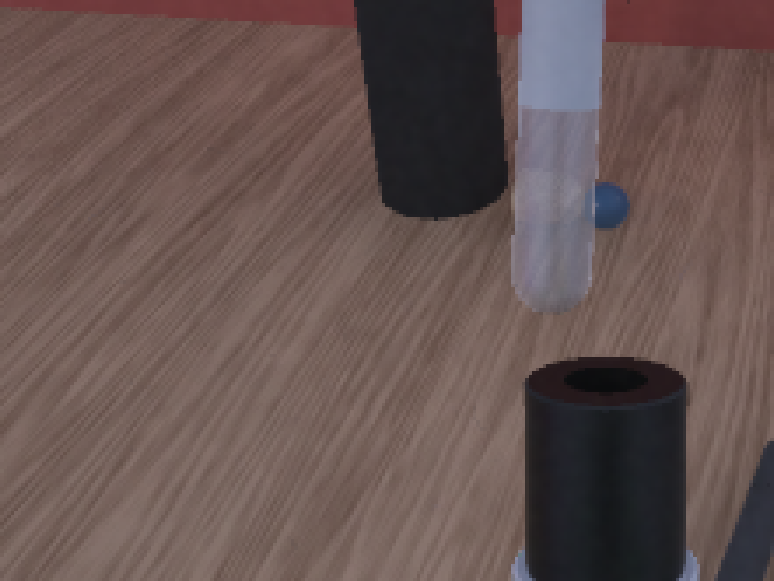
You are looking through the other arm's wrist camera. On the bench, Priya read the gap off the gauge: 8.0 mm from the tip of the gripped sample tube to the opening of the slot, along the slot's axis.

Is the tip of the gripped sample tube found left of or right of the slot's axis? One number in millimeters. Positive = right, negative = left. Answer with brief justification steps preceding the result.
Tip at (550, 311), slot at (605, 379)
Gap along the axis ≈ 8.0 mm
Pushed straight in, it lands at (551, 379)
Its miss has a component of 54.9 px left
Scale that way ≈ 8.64 px/mm
Offset = 54.9 / 8.64 = 6.4 mm
Answer: -6.4

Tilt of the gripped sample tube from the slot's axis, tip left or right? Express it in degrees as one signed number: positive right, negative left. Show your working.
Tip at (550, 311)
30 mm back along its center line: (561, 50)
If it were straight, that would be at (548, 50)
The difference has a component of 12.8 px right
At about 9.0 px/mm, that's 12.8 / 9.0 = 1.4 mm
Its back end leans asin(1.4 / 30) = 3° that way, so its tip points left
Answer: -3

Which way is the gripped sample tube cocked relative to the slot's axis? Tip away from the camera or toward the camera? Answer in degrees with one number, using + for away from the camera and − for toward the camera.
+1
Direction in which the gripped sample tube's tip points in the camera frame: [-0.05, 0.99, 0.16]
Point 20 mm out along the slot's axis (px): (605, 209)
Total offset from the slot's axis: 6.4 mm
